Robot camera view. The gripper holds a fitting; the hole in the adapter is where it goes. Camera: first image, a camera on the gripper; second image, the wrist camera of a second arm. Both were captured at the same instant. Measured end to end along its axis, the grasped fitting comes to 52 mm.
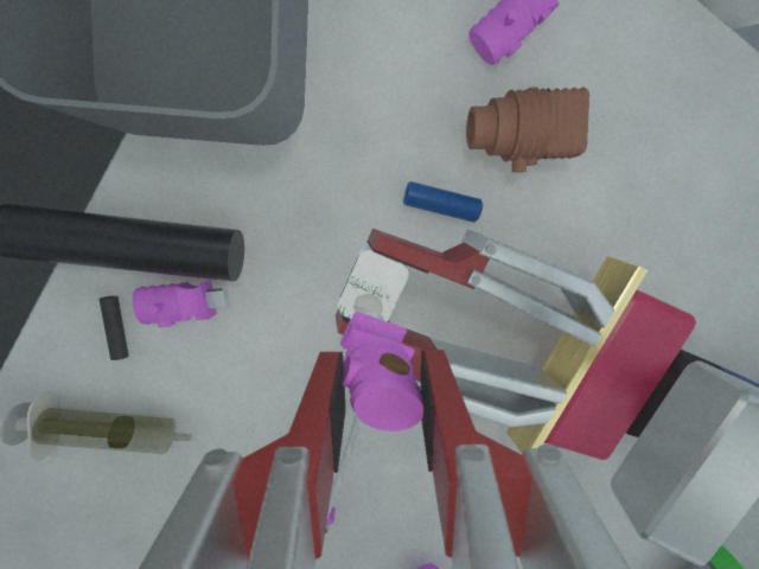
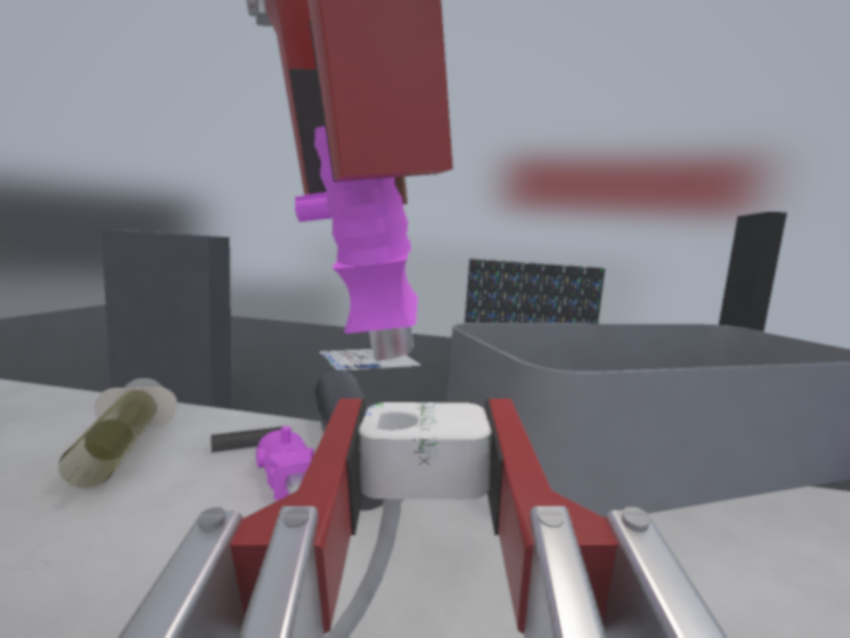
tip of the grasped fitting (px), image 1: [370, 324]
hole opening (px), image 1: [367, 308]
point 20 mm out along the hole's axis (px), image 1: [366, 322]
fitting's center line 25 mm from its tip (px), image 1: [378, 359]
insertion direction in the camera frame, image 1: [0.00, -0.24, 0.97]
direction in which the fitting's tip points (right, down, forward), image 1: [-0.13, -0.41, 0.90]
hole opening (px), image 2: [393, 419]
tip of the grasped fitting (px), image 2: [389, 350]
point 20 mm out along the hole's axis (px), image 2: [392, 344]
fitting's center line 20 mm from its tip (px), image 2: [377, 272]
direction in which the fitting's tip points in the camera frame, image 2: [0.11, 0.93, 0.36]
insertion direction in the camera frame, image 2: [0.00, 0.98, 0.18]
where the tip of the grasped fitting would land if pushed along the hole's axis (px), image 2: [390, 423]
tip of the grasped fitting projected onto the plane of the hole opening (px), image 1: [371, 310]

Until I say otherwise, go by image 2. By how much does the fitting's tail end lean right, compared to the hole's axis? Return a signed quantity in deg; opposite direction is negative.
-7

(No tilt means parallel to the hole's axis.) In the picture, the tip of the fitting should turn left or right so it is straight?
left

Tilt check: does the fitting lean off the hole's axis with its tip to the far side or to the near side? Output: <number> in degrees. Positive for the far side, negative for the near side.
+11

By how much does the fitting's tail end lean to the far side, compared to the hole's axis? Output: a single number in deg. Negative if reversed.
-11

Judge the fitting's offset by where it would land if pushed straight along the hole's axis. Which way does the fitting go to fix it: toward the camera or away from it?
Away from the camera, 2.1 mm.

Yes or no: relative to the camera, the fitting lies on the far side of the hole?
No

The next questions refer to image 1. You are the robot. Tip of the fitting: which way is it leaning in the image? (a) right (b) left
b

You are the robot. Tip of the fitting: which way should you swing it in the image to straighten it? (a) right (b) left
a
